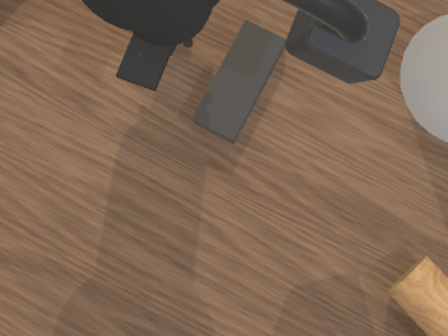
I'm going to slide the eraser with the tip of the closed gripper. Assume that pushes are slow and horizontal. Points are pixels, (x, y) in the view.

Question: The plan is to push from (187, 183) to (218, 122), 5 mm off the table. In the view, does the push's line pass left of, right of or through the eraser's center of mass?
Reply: Through it

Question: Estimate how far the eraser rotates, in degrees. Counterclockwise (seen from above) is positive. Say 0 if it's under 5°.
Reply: 0
